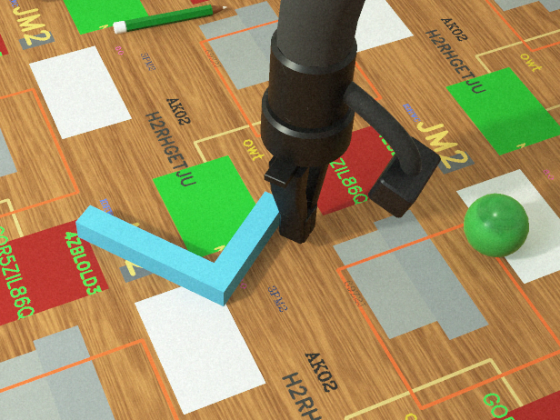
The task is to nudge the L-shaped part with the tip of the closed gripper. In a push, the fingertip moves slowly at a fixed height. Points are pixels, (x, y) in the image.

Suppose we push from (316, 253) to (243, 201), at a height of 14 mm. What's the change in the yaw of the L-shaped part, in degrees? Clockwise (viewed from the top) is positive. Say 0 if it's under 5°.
-26
